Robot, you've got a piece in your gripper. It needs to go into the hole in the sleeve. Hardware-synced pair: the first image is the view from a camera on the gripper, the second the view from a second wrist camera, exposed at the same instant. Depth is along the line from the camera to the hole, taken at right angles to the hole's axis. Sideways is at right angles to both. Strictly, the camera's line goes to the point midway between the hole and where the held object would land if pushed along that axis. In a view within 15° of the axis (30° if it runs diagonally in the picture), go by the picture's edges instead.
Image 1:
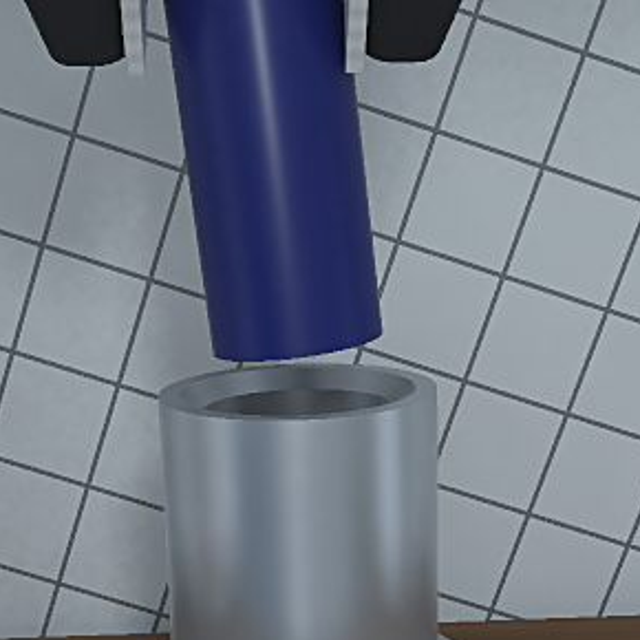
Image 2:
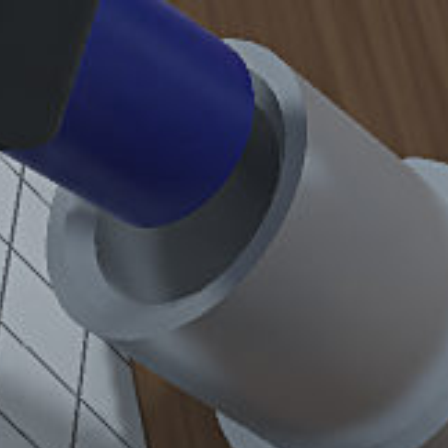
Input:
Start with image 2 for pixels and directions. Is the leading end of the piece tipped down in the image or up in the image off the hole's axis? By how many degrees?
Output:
Up, 3°
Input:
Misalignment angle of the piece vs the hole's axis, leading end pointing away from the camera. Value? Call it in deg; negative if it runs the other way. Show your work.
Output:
Leading end at x=171, y=132
10 mm back along its center line: x=68, y=67
If it were straight, that would be at x=66, y=54
The difference has a component of 8.5 px toward the camera
At about 10.76 px/mm, that's 8.5 / 10.76 = 0.8 mm
Its rear end leans asin(0.8 / 10) = 5° that way, so its leading end points away from the camera
So: 5
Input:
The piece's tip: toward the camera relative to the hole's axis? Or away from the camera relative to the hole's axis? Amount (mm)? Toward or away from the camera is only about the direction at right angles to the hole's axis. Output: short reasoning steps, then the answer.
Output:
Image 2: leading end at x=171, y=132, hole at x=170, y=189
Image 1: leading end at x=297, y=342, hole at x=297, y=389
Let g be the gap along the axis, d the offset away from image 2's camera, and s the offset downward in image 2
s ≈ -2.7 mm
In image 2 it looks 1.9 mm out along the axis: 0.74 g + 0.67 d + 0.01 s = 1.9
In image 1 it looks 0.1 mm across the axis (right is positive): 0.86 d - 0.51 s = 0.1
Solving: g = 3.9 mm, d = -1.5 mm
So: Toward, 1.5 mm
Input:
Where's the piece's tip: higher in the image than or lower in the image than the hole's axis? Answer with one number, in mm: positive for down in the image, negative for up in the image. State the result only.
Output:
-2.7
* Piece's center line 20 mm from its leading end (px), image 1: x=260, y=47
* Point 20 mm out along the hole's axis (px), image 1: x=288, y=104
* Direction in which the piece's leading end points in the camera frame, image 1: [0.13, 0.94, 0.31]
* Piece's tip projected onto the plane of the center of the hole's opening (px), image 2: x=209, y=161
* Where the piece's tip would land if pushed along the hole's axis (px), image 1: x=299, y=398
